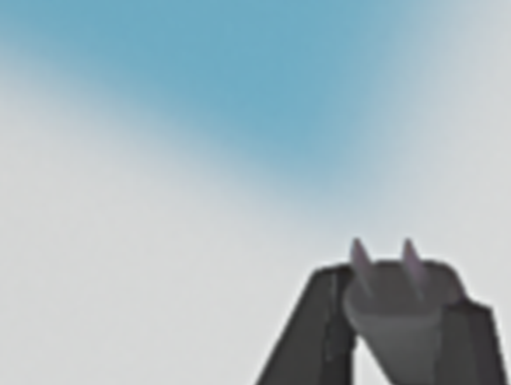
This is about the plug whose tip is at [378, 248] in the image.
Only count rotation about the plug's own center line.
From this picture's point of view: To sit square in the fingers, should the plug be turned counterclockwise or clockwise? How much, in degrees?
clockwise, 16 degrees
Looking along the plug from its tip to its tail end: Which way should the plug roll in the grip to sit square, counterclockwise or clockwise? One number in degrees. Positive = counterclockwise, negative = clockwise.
-16
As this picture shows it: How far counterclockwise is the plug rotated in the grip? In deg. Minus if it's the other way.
16
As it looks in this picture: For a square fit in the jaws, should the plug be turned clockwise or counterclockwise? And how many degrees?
clockwise, 16 degrees
